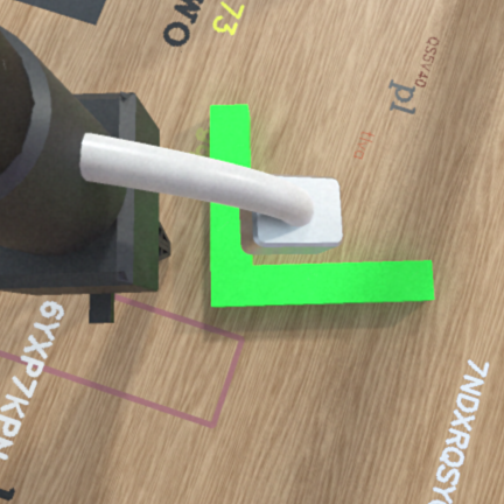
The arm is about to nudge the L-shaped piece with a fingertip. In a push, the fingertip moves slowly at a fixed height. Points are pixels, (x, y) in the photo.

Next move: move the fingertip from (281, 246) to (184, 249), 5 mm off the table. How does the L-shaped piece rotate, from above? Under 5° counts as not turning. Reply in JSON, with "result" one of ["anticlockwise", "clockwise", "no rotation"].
{"result": "no rotation"}
